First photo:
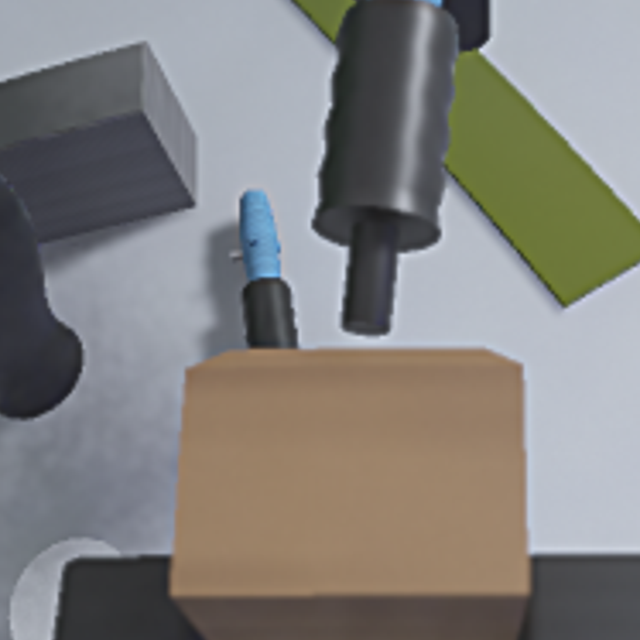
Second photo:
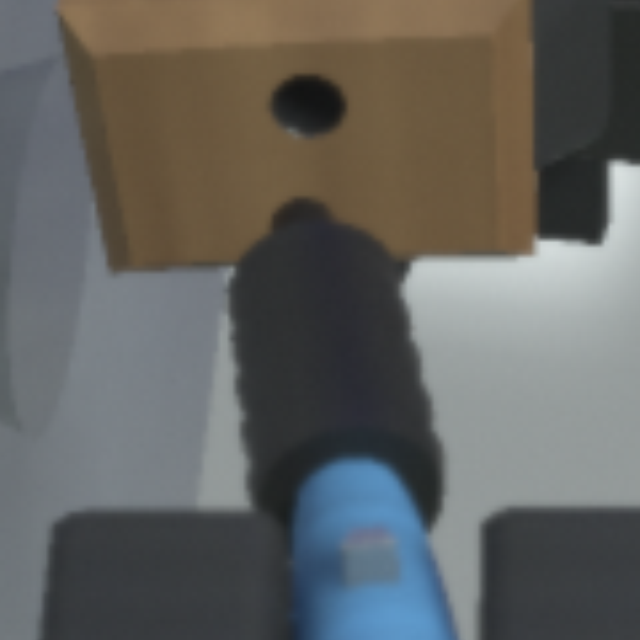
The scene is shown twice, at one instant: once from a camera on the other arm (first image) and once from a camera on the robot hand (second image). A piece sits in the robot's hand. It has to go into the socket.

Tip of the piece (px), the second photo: (301, 223)
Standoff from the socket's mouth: 7 mm

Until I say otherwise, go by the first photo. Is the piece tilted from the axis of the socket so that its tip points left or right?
Left

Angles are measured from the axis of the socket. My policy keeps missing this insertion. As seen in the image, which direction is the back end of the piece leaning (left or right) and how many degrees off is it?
Right, 5 degrees
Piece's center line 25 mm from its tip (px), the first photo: (399, 26)
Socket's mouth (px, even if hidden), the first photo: (415, 416)
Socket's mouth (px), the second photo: (308, 106)
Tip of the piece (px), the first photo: (365, 329)
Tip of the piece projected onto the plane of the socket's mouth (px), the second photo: (311, 156)

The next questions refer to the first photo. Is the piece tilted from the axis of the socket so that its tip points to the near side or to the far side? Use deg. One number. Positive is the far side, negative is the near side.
+10

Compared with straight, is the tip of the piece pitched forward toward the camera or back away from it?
The tip is pitched back away from the camera.
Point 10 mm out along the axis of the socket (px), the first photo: (415, 288)
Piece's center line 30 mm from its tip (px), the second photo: (363, 571)
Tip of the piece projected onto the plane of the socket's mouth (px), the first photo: (363, 417)
